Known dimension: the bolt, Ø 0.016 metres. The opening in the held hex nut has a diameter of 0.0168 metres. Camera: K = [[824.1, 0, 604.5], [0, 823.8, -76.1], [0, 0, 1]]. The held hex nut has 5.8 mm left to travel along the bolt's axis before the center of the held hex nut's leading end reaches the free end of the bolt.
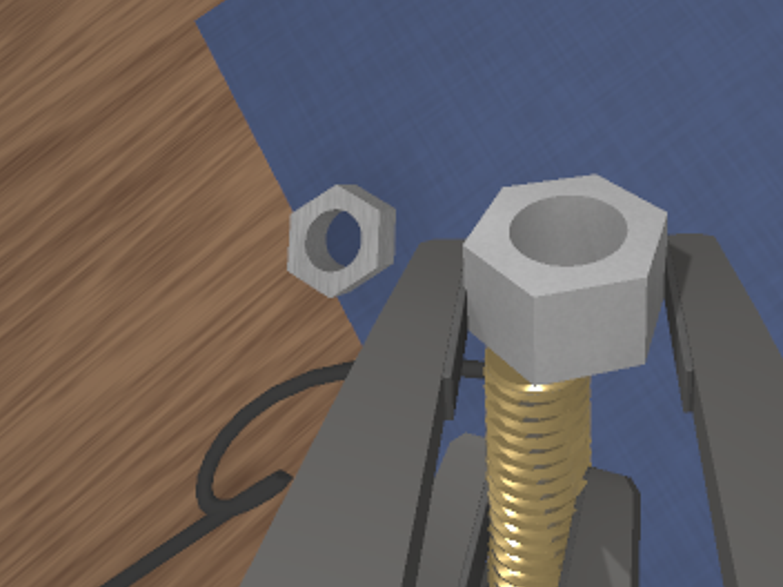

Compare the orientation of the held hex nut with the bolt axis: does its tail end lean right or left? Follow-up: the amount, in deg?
0°
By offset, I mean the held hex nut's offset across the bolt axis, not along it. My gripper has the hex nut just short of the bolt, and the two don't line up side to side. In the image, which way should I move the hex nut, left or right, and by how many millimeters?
Left, 4.6 mm
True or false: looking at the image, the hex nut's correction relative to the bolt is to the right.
False
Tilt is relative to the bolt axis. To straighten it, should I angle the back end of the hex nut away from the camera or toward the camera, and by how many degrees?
Away from the camera, 3 degrees
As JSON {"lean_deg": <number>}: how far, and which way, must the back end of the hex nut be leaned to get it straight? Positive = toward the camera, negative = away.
{"lean_deg": -3}
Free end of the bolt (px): (537, 349)
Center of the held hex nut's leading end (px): (568, 311)
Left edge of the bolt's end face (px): (487, 351)
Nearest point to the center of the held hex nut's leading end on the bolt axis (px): (537, 313)
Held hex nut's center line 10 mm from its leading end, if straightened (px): (568, 248)
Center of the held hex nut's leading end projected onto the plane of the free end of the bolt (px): (569, 346)
